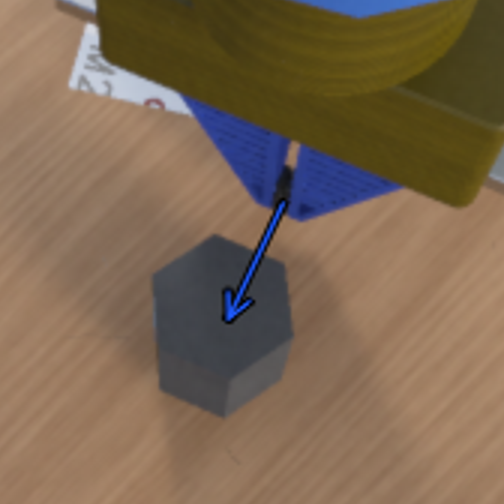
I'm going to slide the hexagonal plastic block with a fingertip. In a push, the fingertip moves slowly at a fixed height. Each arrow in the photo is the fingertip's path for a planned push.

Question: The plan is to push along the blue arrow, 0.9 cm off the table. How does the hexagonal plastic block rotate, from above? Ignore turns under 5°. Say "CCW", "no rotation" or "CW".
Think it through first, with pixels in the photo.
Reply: The push goes from (283, 202) to (228, 318).
In the photo, it goes mostly down.
The center of mass is at (219, 329). Projected to the push's height, it's at (218, 341).
The push's line passes through the center of mass.
Pushing down, through the center of mass, slides it with almost no turn.
Answer: no rotation
